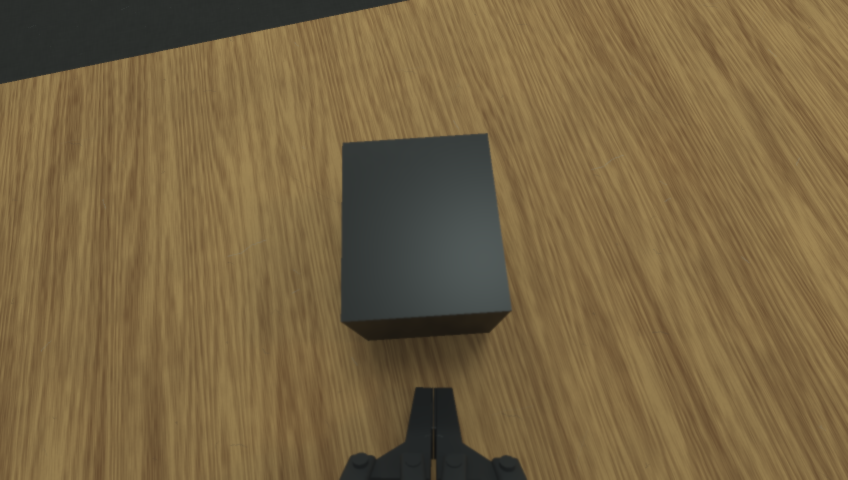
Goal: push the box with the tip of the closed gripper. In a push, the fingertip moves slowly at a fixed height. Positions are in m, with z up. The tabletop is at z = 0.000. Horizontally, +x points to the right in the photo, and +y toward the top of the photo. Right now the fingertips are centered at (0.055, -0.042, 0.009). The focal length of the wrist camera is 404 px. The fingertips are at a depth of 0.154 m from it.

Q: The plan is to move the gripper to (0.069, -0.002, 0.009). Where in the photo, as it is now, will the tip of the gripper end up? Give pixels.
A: (465, 298)

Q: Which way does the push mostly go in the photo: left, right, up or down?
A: up

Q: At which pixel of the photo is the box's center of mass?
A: (422, 246)

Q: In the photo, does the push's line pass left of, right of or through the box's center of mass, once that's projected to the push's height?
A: Right of it

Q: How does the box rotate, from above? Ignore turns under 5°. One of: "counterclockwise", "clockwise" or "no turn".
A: counterclockwise

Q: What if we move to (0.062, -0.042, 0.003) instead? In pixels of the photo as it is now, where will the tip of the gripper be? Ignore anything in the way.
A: (449, 401)
